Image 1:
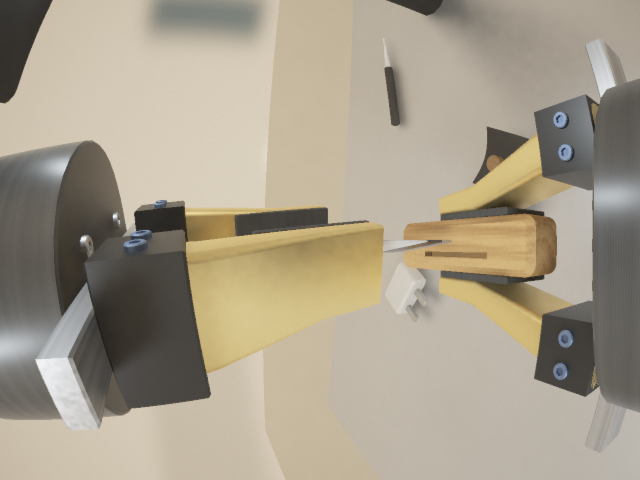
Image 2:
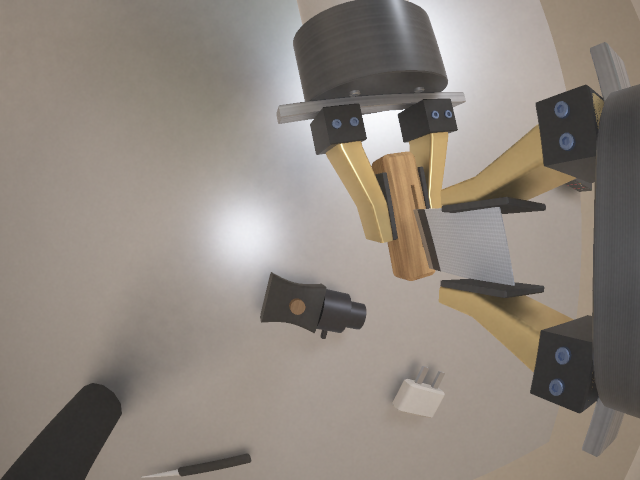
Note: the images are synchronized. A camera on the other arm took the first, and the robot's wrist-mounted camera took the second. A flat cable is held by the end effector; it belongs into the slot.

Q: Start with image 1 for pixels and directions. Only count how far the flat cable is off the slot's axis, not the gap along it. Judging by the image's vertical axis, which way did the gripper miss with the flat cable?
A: Up

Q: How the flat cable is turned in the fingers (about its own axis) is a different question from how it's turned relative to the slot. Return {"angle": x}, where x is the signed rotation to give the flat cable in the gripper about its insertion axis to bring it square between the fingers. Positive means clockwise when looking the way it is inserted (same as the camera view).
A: {"angle": 21}

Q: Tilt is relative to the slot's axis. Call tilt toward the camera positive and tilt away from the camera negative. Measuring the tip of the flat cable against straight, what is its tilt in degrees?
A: +2°

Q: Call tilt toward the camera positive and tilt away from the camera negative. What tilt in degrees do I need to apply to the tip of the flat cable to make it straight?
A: -2°

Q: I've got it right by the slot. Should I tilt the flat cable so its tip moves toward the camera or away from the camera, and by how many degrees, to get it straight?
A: Tip away from the camera, 2°

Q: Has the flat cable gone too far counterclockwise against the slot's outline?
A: Yes

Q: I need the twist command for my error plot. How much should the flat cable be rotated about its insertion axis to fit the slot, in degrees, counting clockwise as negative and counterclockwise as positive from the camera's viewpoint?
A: -7°

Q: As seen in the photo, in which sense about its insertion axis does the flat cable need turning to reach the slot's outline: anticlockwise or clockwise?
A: clockwise

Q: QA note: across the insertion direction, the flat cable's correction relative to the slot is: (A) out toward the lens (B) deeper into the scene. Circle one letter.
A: A

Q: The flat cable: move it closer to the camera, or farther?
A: Closer

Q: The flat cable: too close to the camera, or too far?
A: Too far
